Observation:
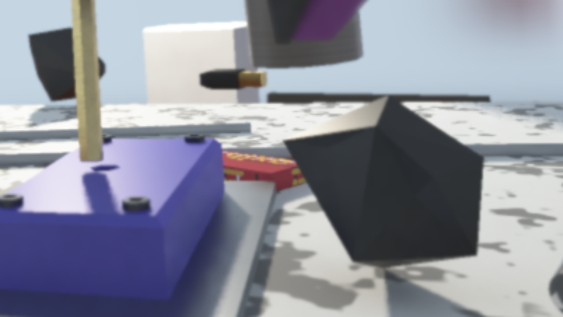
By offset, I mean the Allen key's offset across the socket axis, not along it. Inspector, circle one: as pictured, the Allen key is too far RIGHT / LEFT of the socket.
Left
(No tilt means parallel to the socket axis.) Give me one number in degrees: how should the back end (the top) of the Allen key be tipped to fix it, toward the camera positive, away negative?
+7.5°
